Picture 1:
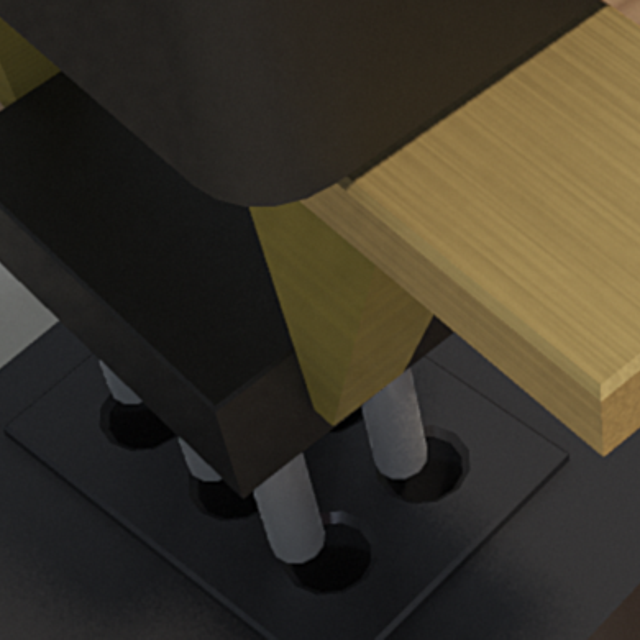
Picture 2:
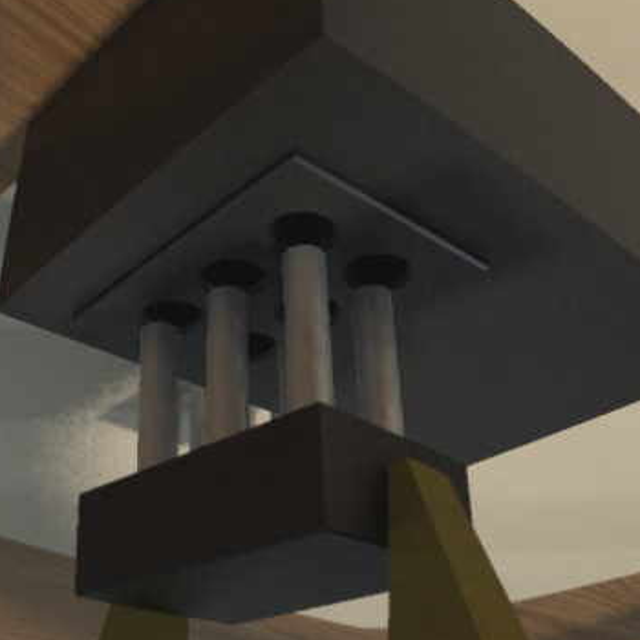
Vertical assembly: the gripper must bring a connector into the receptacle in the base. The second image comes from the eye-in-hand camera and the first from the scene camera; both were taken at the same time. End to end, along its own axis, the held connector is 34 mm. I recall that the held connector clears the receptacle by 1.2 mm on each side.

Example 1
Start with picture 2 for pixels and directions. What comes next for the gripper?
Turn the connector 6° counterclockwise, as seen from its rear end. Shift the connector 0.001 m right and 0.001 m toward the camera. Then slide it straight in.
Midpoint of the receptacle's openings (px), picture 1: [282, 438]
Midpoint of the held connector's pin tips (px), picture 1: [265, 418]
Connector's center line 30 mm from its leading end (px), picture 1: [205, 212]
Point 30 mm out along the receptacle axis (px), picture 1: [233, 225]
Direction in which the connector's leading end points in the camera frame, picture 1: [0.05, 0.64, 0.76]
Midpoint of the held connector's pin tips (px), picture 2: [262, 313]
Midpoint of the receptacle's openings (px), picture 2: [271, 296]
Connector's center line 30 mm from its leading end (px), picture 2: [269, 554]
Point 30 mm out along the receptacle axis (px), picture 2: [271, 536]
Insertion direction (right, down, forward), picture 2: [0.00, -0.89, 0.46]
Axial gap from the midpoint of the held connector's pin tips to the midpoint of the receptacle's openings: 0.001 m
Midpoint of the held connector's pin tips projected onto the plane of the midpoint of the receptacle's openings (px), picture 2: [262, 302]
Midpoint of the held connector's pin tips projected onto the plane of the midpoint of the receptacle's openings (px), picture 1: [268, 428]
